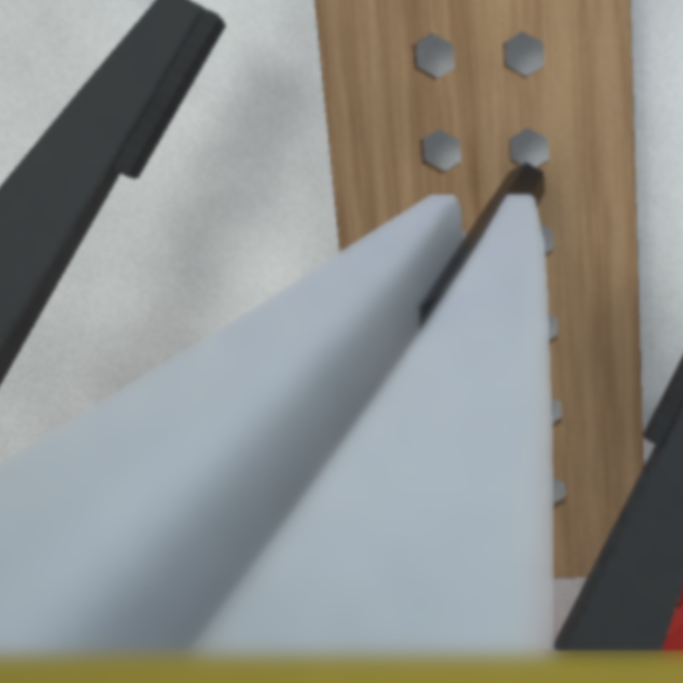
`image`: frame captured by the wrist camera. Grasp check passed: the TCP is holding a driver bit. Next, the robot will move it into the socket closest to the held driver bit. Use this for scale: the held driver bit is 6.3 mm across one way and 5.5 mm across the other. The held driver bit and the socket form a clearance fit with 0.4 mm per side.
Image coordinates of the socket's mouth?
[528, 150]

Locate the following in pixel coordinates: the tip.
[527, 181]

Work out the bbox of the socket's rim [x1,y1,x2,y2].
[508, 128, 549, 171]

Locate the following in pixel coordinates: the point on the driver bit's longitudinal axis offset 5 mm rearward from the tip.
[523, 188]

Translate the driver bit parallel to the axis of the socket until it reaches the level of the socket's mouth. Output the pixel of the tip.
[528, 178]

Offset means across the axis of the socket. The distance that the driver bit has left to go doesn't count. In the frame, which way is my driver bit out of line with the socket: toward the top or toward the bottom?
bottom

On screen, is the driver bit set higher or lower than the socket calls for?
lower
